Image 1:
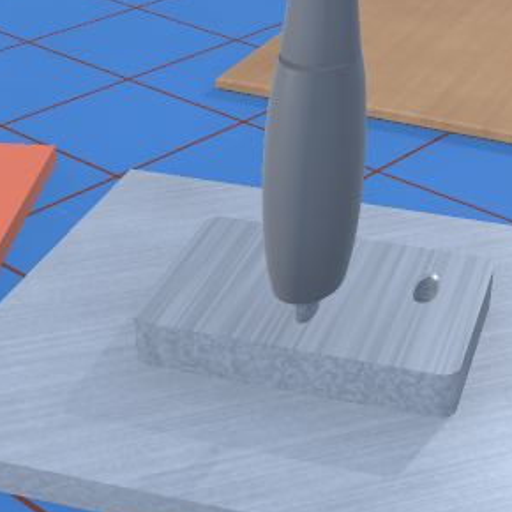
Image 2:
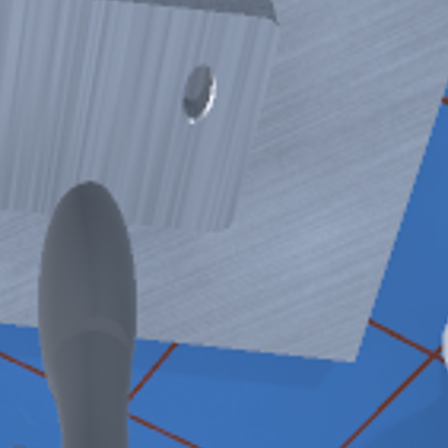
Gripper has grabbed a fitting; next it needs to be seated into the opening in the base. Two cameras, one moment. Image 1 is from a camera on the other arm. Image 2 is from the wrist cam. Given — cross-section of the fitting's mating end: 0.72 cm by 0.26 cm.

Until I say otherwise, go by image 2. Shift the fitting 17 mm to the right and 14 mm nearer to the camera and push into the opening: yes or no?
No. Turn the fitting 2.2° anticlockwise, as seen from its tail end. Then make that move, and push it straight in.
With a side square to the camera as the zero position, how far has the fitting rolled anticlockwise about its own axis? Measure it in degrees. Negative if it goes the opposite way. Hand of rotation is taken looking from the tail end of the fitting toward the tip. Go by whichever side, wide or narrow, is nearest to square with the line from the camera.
-13.5
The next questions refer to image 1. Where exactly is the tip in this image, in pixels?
(307, 311)
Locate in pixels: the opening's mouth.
(426, 287)
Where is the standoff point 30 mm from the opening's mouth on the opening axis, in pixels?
(441, 99)
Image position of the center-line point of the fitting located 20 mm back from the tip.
(314, 178)
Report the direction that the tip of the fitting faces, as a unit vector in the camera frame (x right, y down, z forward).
[-0.06, 0.84, 0.54]
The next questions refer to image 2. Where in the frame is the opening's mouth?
(198, 94)
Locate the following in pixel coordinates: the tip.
(81, 211)
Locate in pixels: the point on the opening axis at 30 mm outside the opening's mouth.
(215, 217)
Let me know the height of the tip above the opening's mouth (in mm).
4
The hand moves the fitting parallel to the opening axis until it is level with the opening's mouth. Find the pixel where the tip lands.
(80, 195)
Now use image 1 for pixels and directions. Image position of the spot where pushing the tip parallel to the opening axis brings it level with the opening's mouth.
(307, 335)
